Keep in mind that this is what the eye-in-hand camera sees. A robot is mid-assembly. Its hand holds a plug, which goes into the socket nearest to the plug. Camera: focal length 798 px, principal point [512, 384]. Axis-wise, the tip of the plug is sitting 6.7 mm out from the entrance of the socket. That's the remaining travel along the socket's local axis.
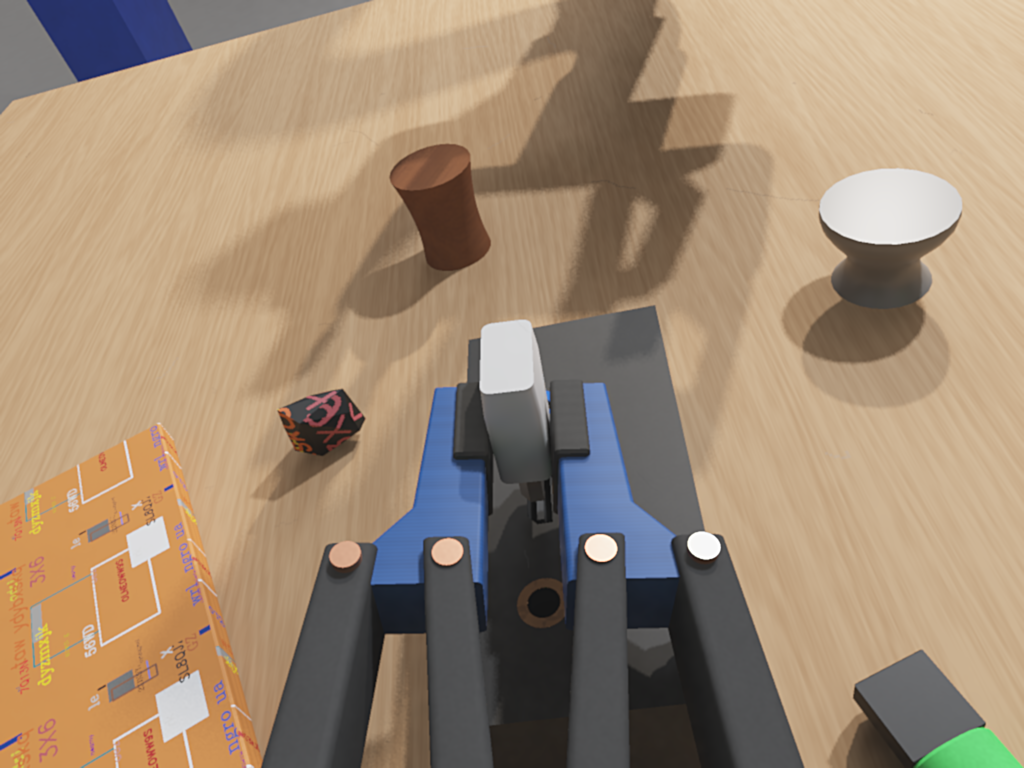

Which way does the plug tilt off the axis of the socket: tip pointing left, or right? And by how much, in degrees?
4° left

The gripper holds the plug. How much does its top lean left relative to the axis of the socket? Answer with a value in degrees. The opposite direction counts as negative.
-4

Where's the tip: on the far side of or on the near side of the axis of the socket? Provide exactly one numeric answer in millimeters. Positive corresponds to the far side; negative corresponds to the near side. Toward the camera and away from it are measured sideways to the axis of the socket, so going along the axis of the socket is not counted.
0

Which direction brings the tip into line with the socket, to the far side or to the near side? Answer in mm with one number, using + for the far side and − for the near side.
0

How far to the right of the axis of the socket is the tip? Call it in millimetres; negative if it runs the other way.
0

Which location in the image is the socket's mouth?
[538, 494]

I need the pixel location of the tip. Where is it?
[532, 473]

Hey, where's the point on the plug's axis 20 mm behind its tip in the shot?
[517, 404]

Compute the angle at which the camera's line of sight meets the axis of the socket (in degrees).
39

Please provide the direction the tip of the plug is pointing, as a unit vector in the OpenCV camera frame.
[0.15, 0.70, 0.69]

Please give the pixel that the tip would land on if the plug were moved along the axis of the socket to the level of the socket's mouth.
[539, 494]

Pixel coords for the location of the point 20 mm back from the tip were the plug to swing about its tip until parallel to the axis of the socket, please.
[508, 405]
